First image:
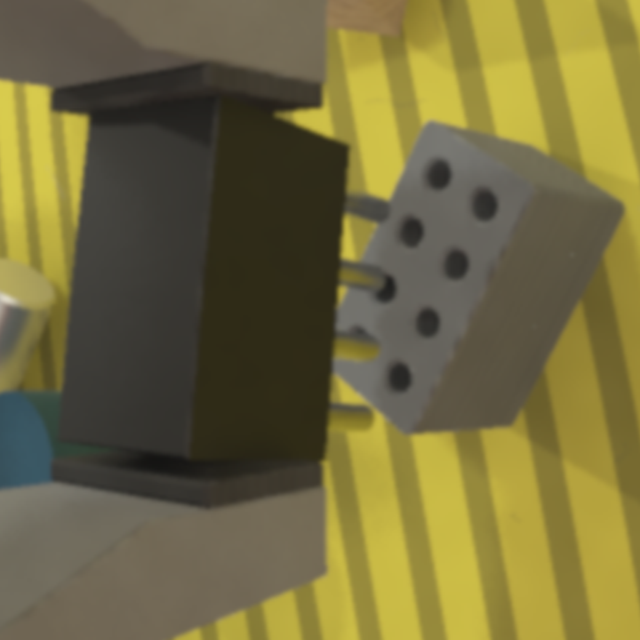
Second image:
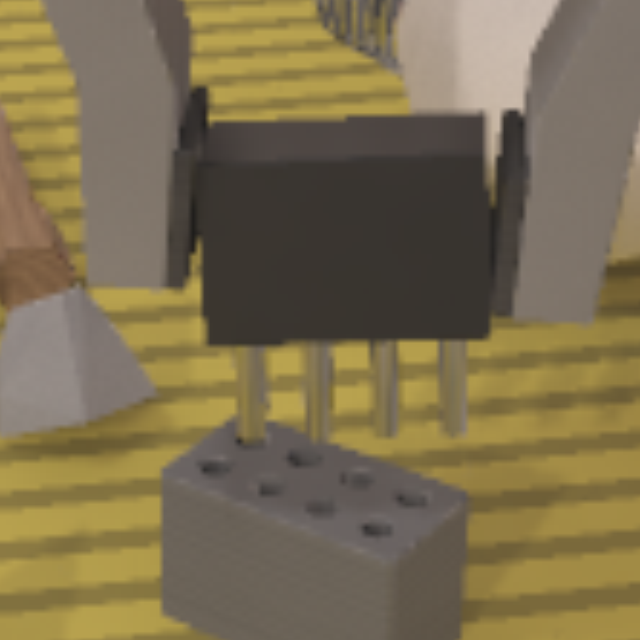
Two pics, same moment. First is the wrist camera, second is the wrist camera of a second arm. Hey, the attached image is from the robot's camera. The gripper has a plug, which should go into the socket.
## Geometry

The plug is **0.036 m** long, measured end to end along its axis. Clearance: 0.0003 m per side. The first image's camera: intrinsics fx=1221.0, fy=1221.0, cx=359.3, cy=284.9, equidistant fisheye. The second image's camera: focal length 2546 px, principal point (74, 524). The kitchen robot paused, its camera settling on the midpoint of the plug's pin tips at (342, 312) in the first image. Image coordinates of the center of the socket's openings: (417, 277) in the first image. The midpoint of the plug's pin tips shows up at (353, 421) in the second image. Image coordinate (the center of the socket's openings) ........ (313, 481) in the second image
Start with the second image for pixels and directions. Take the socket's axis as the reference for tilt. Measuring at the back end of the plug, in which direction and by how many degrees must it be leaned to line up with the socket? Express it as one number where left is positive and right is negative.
-4°

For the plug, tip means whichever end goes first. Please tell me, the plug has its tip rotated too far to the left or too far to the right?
Too far to the right.

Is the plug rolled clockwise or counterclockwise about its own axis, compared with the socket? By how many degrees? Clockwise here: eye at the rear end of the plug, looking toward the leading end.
counterclockwise, 30°

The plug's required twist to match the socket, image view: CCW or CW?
CW

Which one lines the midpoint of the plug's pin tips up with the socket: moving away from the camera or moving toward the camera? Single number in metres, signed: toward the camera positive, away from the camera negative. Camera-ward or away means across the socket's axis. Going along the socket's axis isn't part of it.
-0.0027

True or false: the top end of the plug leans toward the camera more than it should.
False

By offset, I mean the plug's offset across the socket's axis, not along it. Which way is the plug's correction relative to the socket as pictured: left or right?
Left

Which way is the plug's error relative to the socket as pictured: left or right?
Right

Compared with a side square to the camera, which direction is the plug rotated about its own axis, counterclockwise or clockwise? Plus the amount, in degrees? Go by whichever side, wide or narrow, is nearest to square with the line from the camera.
clockwise, 3°
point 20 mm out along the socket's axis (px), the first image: (303, 267)
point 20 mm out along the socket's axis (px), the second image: (317, 341)
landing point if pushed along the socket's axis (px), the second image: (350, 494)
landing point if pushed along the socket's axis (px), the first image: (399, 315)

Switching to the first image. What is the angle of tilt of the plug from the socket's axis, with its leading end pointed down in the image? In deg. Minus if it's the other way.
5
